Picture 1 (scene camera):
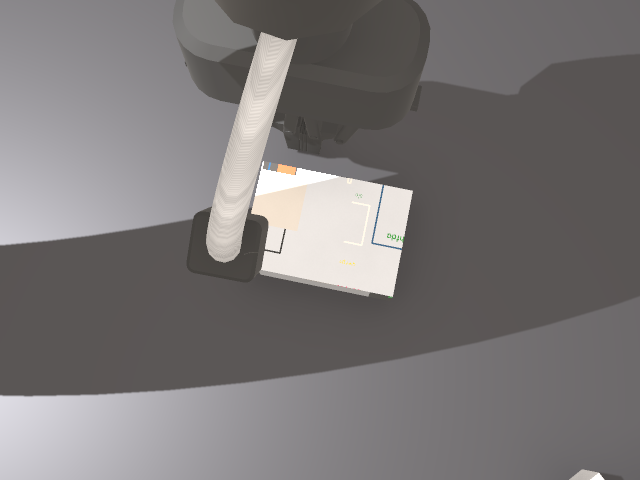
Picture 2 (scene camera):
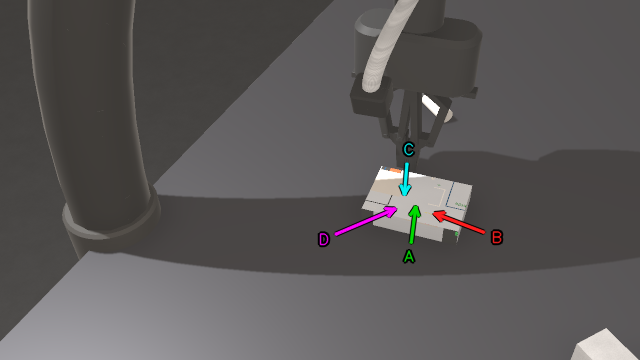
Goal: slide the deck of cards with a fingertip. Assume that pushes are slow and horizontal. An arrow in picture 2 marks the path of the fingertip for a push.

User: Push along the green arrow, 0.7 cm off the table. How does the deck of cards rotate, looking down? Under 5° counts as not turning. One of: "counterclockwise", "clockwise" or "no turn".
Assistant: no turn
